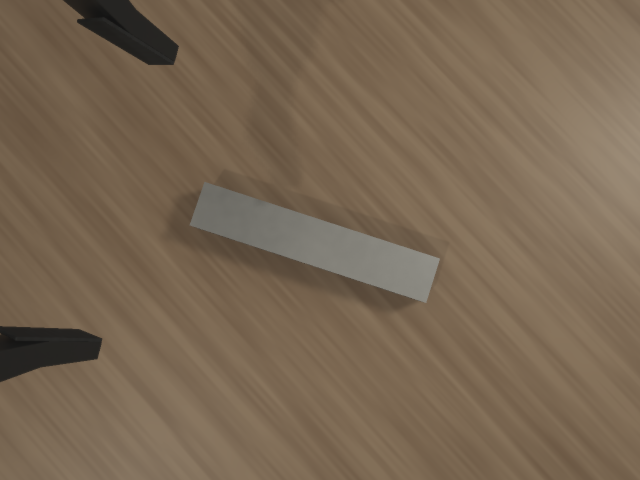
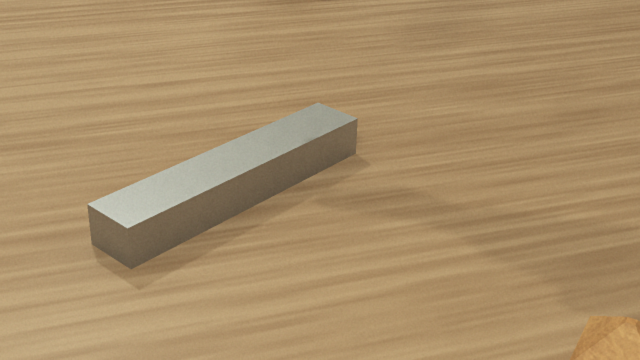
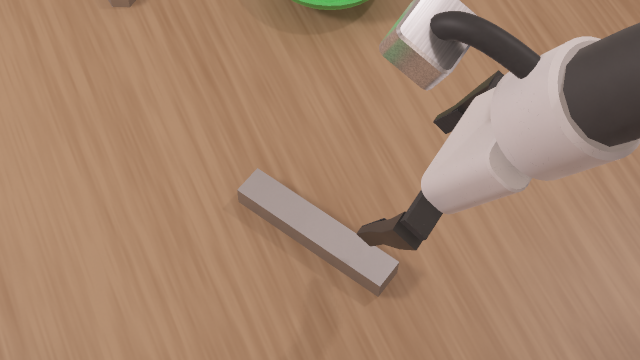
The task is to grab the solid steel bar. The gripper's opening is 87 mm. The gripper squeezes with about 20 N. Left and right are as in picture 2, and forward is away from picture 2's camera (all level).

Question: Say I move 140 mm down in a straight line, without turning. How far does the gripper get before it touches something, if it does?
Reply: About 124 mm
